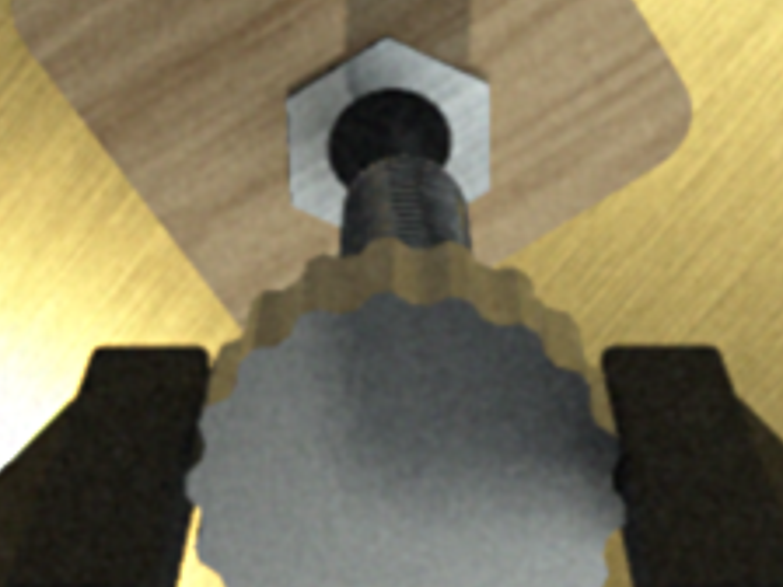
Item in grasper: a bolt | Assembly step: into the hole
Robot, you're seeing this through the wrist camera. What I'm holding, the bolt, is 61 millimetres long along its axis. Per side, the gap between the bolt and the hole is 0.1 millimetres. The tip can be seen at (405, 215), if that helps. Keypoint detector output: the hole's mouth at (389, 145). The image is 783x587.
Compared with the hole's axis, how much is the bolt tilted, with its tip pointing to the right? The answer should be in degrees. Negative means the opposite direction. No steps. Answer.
5

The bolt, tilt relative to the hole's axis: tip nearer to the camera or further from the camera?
Further

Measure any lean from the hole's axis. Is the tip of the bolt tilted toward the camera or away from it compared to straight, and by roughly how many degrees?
Away from the camera, 11°

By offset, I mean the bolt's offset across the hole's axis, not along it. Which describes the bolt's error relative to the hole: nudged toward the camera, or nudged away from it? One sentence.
It's nudged away from the camera.

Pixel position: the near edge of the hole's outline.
(372, 90)

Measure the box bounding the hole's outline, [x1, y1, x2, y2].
[326, 87, 452, 203]

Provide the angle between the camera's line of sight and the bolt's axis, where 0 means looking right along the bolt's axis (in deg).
18 degrees

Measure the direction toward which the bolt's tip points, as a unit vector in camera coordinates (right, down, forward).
[0.00, -0.22, 0.97]

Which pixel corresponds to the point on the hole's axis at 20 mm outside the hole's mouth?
(420, 241)

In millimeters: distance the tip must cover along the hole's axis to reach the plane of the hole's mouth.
11.1 mm

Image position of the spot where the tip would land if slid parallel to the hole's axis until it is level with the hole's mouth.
(389, 163)
